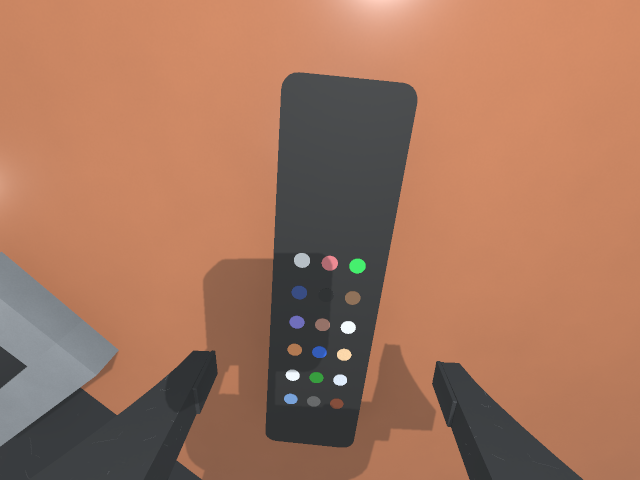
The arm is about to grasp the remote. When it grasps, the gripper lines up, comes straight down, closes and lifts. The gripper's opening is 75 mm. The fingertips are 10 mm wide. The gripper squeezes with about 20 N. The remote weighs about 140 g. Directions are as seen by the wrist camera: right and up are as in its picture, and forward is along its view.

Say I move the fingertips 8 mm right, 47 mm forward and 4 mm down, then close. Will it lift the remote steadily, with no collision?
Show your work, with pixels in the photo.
Open fingertips: (263, 333) and (417, 340)
Their height above the table: 16 mm
Way in: clear.
The fingers overlap it by 4 mm from their tips.
Width at the pads: 48 mm
Once gripped, the pads press on it head-on.
Weight: about 140 g
Center of mass: (325, 291), 22 mm horizontally from the middle of where it's gripped
The pads can hold that.
Answer: Yes.

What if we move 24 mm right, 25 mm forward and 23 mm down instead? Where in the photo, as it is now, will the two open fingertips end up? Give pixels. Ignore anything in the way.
(292, 394) and (472, 403)

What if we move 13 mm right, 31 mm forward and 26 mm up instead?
(268, 276) and (440, 283)
